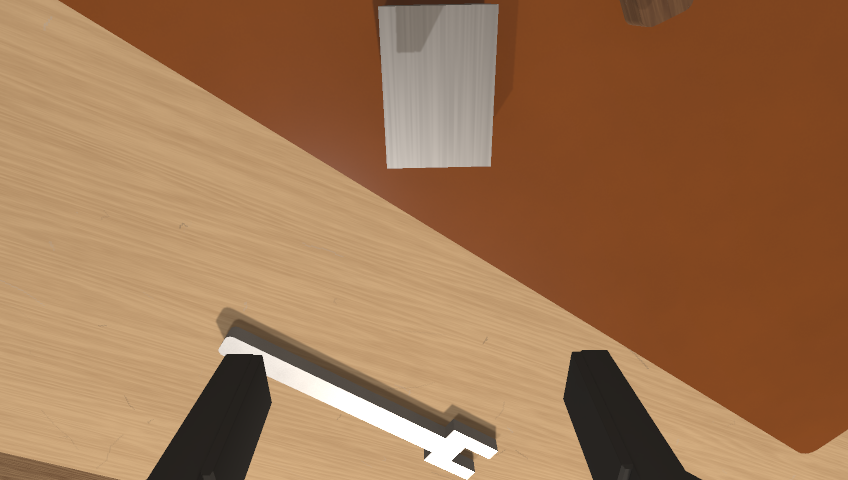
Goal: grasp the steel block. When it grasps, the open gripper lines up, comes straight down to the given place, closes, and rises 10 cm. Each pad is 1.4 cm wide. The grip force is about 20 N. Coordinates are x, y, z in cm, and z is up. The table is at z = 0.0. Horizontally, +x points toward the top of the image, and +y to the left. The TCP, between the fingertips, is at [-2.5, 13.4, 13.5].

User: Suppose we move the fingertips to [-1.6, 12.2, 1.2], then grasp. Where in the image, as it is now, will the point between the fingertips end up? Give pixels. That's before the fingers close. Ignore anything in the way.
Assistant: [442, 162]

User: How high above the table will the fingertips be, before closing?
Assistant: 1.2 cm

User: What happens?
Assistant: A finger catches its edge, and pushes it aside.

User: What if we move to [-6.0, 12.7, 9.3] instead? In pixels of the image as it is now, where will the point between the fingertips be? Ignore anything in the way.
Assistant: [440, 367]

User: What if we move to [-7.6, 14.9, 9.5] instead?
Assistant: [374, 405]

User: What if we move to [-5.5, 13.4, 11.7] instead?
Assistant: [418, 411]

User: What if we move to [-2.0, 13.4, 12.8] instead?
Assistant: [417, 340]
